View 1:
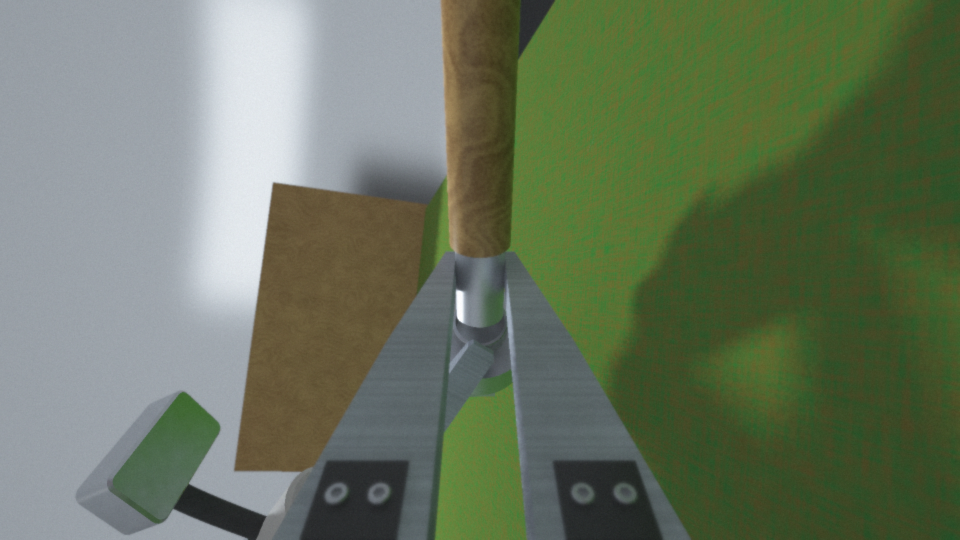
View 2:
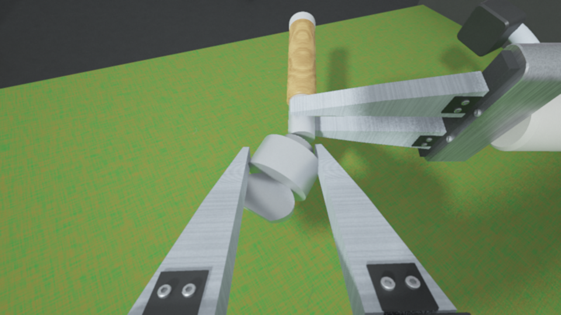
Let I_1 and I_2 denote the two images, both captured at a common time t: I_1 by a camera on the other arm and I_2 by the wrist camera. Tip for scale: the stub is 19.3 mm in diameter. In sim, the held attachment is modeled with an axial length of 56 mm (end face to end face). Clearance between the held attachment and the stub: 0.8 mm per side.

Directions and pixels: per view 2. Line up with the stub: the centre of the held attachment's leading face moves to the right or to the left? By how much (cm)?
Right, 0.21 cm
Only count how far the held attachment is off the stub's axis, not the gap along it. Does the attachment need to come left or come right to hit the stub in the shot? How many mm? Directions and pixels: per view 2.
Right, 2.1 mm
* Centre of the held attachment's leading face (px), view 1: [480, 320]
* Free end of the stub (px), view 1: [480, 313]
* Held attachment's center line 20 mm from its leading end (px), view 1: [480, 339]
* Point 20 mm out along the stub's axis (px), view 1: [480, 350]
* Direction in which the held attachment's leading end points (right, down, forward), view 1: [-0.01, -0.53, -0.85]
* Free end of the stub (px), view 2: [301, 138]
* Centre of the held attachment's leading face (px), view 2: [298, 144]
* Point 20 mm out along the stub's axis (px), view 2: [301, 163]
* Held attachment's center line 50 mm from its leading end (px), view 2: [261, 205]
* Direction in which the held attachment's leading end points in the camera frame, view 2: [0.49, -0.79, 0.36]
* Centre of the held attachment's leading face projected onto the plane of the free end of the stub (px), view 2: [298, 138]
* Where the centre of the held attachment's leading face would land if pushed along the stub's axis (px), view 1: [480, 310]
